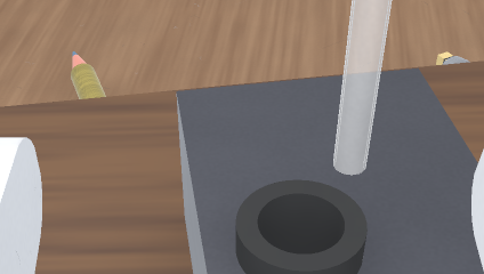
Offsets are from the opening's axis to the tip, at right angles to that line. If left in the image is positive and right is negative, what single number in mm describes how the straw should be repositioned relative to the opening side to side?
+6.5 mm

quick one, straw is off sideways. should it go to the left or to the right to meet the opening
to the left

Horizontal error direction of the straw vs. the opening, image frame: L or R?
R

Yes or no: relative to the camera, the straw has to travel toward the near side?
Yes

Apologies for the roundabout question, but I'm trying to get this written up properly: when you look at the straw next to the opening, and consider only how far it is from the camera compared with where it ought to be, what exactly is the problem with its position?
It's too far from the camera

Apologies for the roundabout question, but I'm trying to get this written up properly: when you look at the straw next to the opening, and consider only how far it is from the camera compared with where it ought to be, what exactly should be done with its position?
Move it closer to the camera
